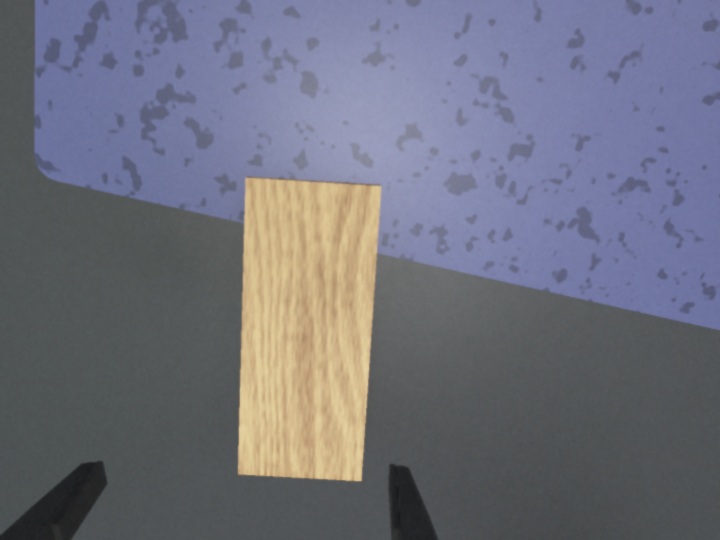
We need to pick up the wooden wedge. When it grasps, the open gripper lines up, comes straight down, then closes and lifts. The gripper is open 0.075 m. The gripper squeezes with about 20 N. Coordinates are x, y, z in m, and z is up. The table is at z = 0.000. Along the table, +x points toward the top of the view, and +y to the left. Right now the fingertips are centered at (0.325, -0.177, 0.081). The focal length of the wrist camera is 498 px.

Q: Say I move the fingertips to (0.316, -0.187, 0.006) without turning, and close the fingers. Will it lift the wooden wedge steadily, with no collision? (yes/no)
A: yes

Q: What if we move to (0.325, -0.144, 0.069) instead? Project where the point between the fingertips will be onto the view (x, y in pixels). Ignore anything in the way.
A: (143, 442)

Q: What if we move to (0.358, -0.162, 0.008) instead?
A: (242, 264)

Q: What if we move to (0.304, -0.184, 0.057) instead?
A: (289, 472)

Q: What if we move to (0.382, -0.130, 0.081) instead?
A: (21, 273)
